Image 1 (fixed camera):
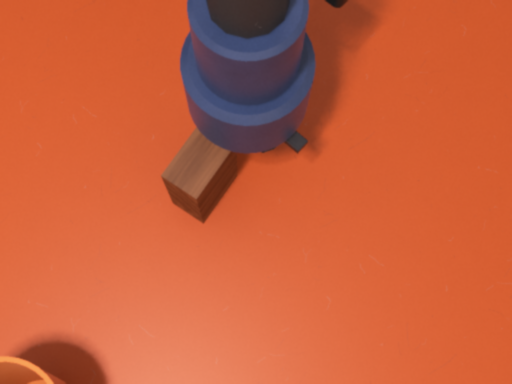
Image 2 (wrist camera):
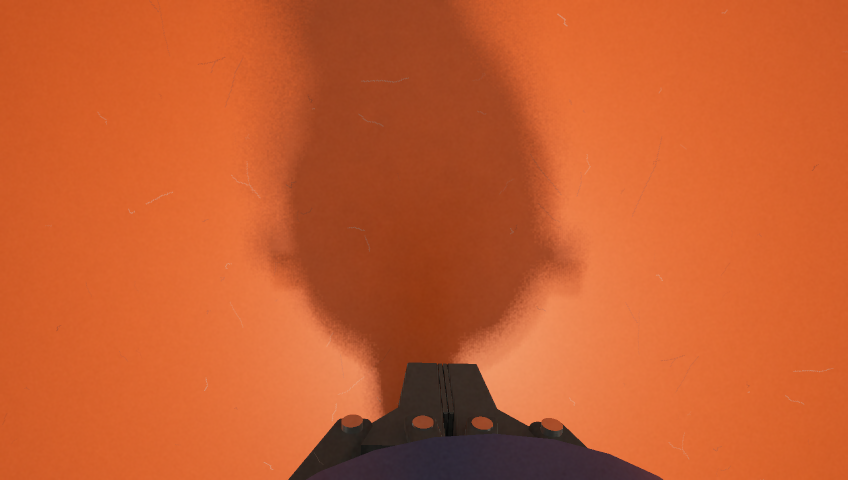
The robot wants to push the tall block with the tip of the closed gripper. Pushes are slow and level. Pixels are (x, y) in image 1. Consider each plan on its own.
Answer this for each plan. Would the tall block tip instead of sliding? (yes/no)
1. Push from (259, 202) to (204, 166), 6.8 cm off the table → yes
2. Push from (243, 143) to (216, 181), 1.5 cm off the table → no
